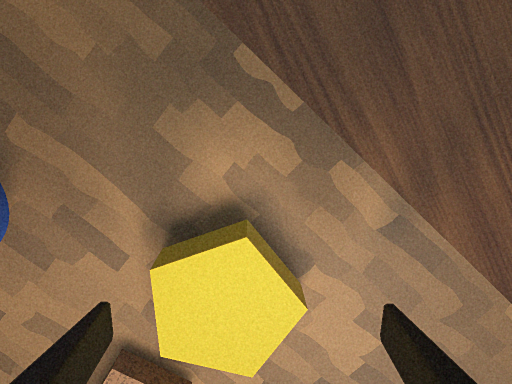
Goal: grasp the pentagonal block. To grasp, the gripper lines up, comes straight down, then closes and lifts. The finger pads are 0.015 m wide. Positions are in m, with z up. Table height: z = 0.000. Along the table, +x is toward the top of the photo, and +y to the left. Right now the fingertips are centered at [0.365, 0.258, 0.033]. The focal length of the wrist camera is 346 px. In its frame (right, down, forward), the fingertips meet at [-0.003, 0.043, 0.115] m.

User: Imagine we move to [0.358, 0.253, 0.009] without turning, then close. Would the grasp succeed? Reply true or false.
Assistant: true
